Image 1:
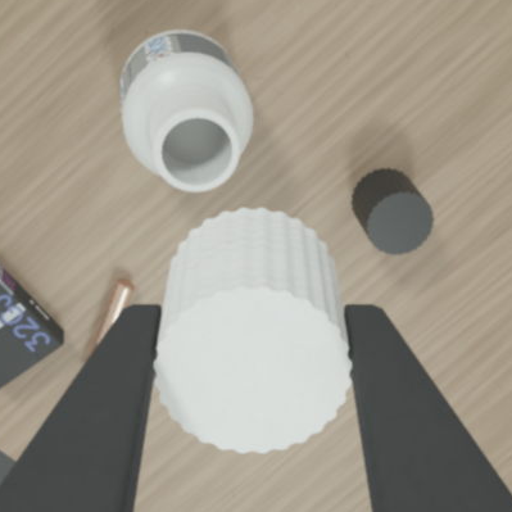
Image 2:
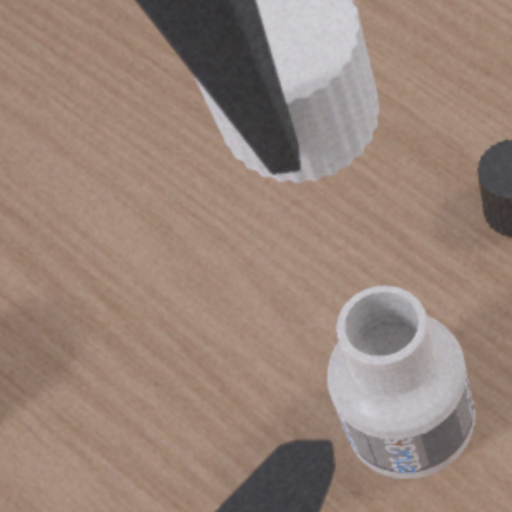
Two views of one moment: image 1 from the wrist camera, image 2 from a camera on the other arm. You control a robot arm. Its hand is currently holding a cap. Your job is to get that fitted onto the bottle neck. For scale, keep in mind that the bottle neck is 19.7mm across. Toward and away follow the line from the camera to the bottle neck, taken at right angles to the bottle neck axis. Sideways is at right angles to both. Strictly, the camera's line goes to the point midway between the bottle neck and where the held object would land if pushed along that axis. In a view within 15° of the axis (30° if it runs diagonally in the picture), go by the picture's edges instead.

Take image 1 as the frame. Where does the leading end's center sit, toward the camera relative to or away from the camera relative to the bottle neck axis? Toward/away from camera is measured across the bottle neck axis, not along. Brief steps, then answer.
Image 1: leading end at (252, 285), bottle neck at (197, 152)
Image 2: leading end at (299, 111), bottle neck at (381, 323)
Let g be the gap along the axis, d the offset away from image 1's camera, and s the offset to the right in image 1
s ≈ 3.1 mm
In image 1 it looks 22.5 mm out along the axis: 0.35 g + 0.94 d - 0.02 s = 22.5
In image 2 it looks 38.4 mm out along the axis: 0.5 g + 0.07 d + 0.86 s = 38.4
Solving: g = 71.9 mm, d = -2.8 mm
Answer: toward

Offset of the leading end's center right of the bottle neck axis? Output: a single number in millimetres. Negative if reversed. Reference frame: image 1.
3.1

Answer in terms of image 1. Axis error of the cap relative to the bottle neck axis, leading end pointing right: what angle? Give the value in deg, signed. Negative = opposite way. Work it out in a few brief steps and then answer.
Leading end at (252, 285)
20 mm back along its center line: (252, 353)
If it were straight, that would be at (273, 350)
The difference has a component of 20.2 px left
At about 7.14 px/mm, that's 20.2 / 7.14 = 2.8 mm
Its back end leans asin(2.8 / 20) = 8° that way, so its leading end points right
Answer: 8
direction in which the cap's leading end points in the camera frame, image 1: [0.00, -0.45, 0.89]
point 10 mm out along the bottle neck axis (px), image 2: (374, 300)
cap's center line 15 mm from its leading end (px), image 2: (283, 64)
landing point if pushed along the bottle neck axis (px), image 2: (366, 316)
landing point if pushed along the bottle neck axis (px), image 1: (207, 138)
